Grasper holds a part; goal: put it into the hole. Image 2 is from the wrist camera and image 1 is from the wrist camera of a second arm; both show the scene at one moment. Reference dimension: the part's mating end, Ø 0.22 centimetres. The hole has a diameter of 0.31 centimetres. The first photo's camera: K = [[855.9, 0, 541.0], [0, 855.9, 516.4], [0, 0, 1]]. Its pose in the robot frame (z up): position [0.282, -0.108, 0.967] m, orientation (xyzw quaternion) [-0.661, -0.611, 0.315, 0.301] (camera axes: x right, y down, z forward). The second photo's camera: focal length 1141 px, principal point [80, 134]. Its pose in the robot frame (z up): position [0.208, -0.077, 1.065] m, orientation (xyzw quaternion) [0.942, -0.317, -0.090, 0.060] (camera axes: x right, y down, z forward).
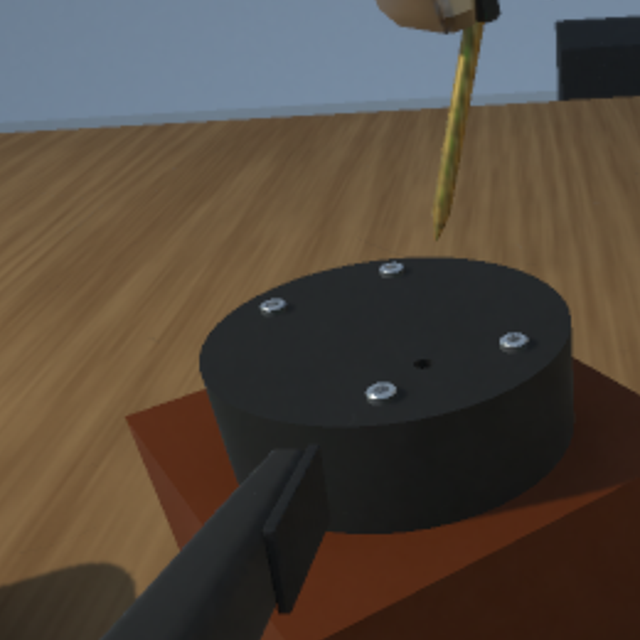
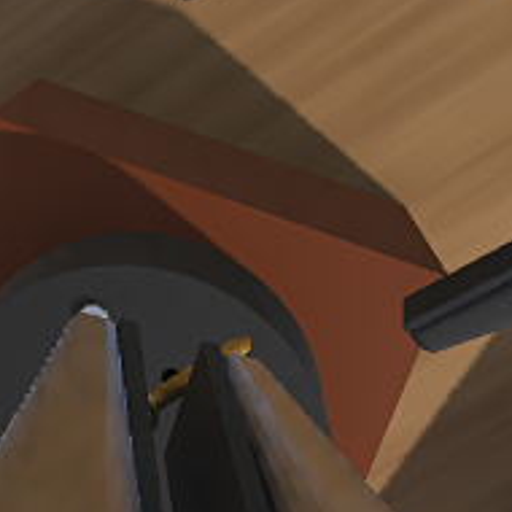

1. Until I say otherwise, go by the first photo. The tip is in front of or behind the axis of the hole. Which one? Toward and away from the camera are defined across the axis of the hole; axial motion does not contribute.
In front
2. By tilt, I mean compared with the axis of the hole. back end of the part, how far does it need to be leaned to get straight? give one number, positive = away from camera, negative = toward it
-9°
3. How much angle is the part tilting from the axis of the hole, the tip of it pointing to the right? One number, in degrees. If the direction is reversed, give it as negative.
-18
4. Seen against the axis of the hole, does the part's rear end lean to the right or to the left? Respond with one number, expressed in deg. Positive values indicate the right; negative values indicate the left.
18
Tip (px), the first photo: [436, 240]
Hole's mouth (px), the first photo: [423, 363]
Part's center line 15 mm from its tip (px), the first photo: [459, 105]
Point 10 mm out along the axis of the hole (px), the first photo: [414, 303]
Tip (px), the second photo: [249, 339]
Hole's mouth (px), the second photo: [171, 378]
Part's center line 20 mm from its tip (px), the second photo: [192, 376]
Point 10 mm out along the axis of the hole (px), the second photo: [167, 405]
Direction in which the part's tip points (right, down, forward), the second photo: [0.44, -0.04, 0.90]
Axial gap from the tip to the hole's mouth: 25.9 mm
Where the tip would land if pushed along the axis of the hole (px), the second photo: [247, 277]
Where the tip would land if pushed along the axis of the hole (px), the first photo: [459, 423]
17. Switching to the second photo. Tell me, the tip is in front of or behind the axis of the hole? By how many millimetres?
In front, 16.3 mm
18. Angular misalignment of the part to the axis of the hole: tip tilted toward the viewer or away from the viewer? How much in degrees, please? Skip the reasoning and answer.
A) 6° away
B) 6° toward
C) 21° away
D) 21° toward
A
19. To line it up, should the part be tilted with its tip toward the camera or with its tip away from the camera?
Tilt it 6° with its tip toward the camera.
